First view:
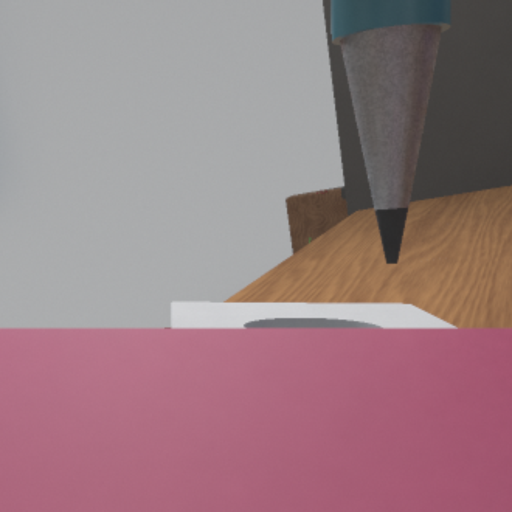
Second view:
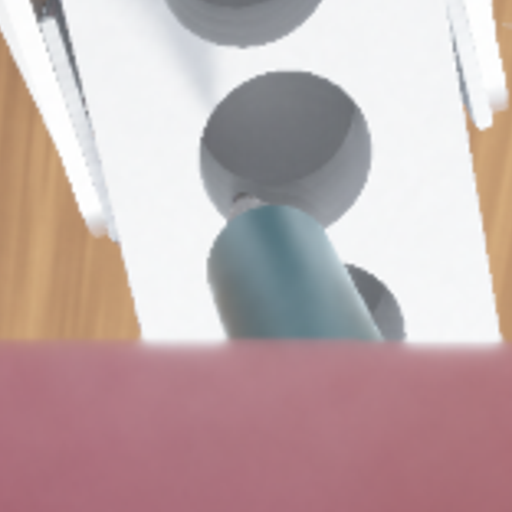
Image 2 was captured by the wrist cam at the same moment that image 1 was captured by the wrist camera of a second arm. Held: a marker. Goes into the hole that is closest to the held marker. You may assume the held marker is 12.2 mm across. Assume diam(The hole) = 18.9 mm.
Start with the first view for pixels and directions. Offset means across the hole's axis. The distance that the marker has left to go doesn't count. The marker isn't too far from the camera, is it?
Yes, it is.

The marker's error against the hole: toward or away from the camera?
Away

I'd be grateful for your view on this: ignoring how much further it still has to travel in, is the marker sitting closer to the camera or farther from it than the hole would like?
farther

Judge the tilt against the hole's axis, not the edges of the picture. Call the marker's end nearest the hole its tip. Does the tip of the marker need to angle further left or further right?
Further left

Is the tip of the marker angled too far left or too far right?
Too far right

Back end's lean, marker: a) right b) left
b

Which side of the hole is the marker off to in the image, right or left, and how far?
Right, 5.1 mm
